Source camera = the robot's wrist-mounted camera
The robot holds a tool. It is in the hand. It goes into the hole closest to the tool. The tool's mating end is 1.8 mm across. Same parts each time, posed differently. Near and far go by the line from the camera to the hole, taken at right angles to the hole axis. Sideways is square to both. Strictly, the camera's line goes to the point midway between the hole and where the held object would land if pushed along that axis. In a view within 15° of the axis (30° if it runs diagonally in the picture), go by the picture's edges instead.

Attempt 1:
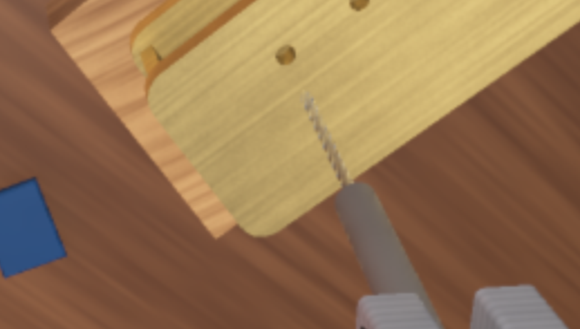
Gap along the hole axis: 0.0196 m

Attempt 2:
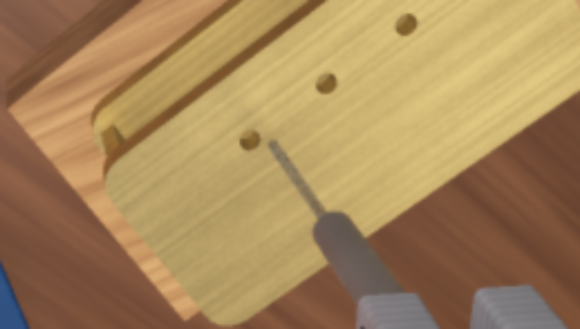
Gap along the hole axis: 0.0002 m

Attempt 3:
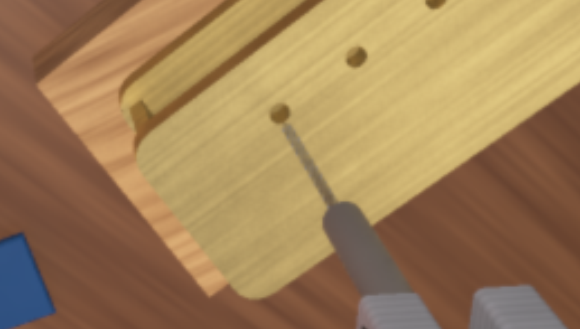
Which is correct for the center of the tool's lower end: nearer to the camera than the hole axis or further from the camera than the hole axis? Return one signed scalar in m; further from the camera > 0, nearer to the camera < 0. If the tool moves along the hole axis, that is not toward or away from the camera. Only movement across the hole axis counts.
0.0001
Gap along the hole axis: 0.0046 m

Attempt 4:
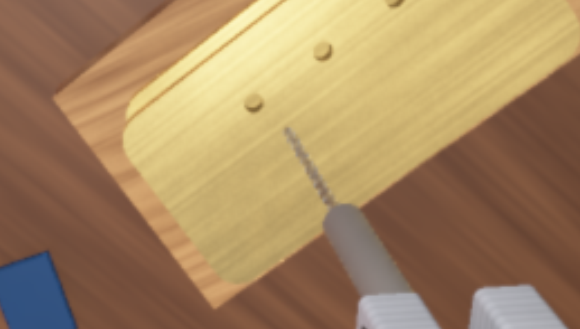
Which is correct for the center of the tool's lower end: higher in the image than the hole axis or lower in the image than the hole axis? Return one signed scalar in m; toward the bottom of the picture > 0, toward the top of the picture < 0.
-0.0003
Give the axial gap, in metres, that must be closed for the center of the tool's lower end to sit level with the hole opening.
Hard to tell when looking along the axis: roughly 0.0140 to 0.0410 m. A side view would settle it.

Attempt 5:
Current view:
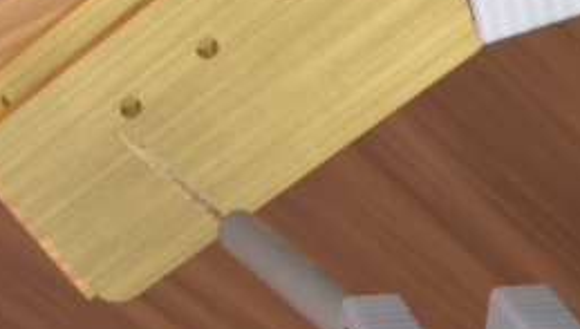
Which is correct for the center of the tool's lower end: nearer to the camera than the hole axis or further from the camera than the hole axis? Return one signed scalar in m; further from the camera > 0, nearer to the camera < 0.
0.0036
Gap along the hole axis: 0.0005 m

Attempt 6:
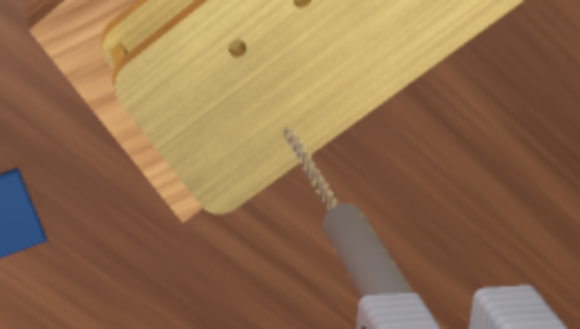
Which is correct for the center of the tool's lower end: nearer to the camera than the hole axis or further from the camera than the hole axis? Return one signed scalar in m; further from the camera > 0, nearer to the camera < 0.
0.0000
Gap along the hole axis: 0.0478 m

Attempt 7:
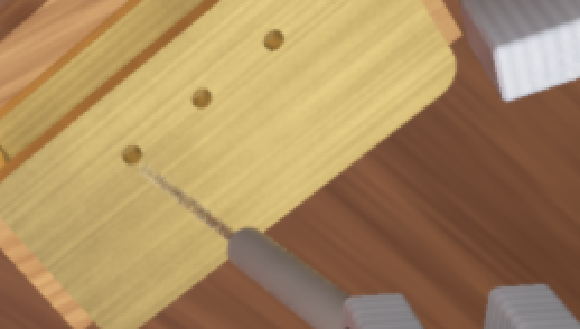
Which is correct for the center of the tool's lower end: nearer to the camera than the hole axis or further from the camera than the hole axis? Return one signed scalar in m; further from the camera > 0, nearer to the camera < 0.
-0.0025
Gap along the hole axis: 0.0112 m

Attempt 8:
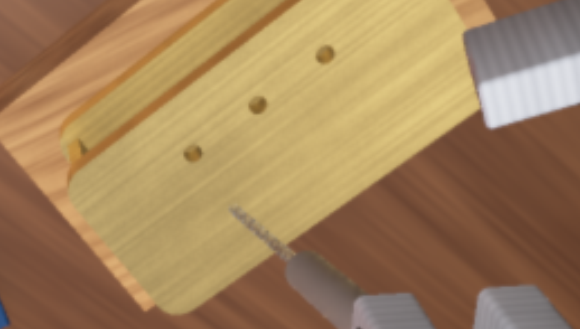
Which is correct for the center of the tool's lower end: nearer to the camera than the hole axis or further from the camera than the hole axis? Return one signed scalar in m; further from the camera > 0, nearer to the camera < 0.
-0.0022
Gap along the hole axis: 0.0345 m
